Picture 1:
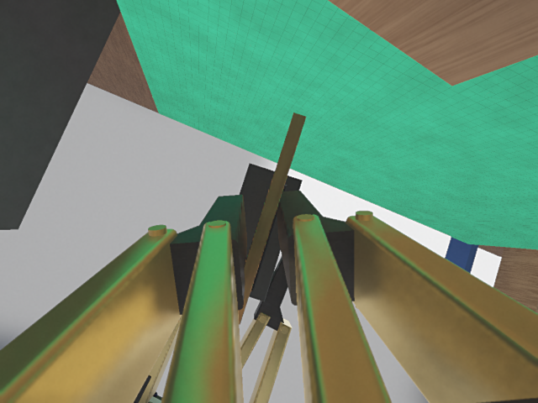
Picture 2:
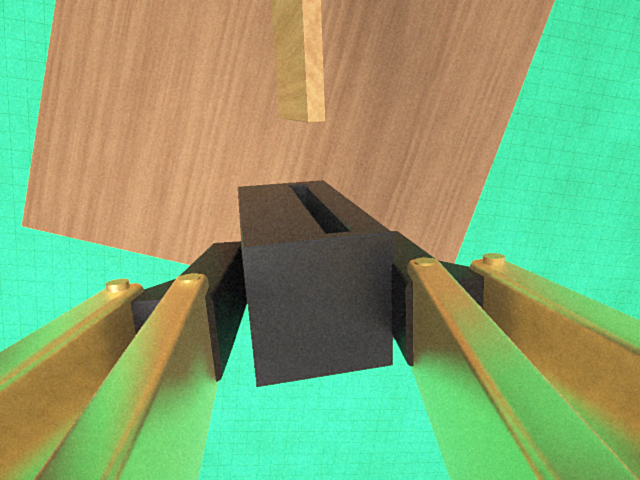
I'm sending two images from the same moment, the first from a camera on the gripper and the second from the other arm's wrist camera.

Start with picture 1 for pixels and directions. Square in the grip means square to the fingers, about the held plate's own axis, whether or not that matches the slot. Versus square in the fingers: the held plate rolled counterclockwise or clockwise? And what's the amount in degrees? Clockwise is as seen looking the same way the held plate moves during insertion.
Clockwise, 22°
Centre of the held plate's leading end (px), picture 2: (296, 119)
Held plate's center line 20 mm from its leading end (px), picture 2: (292, 50)
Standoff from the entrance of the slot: 25.3 mm
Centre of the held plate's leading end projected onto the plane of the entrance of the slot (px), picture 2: (301, 198)
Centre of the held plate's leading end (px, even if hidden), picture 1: (265, 221)
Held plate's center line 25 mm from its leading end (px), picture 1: (265, 220)
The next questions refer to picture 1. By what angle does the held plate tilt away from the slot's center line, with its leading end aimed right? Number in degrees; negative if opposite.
0
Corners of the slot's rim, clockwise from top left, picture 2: (290, 185), (305, 184), (352, 230), (327, 233)
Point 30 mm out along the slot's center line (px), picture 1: (265, 237)
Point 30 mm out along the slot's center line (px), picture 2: (309, 103)
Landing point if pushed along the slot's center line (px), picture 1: (264, 222)
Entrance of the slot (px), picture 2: (313, 202)
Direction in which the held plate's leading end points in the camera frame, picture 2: [0.04, 0.95, 0.30]
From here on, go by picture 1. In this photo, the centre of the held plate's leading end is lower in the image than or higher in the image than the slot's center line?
Higher
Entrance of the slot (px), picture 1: (264, 235)
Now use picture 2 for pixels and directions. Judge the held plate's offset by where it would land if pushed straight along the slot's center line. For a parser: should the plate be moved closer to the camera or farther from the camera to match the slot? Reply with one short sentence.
It should be moved closer to the camera.
